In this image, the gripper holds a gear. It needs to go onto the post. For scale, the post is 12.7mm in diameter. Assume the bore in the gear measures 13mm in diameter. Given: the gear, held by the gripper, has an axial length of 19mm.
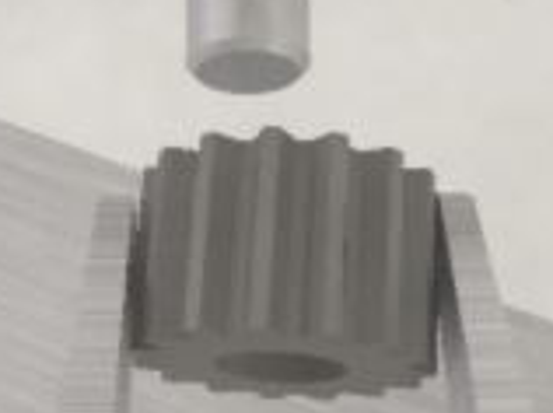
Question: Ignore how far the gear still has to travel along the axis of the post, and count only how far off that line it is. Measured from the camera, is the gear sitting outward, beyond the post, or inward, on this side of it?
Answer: Outward
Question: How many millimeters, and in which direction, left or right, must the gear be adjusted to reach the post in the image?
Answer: 4.2 mm, left
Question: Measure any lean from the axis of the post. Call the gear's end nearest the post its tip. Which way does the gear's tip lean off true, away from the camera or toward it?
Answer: Away
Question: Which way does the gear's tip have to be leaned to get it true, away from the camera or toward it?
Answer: Toward
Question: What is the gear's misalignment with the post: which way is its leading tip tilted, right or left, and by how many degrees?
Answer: Right, 4 degrees
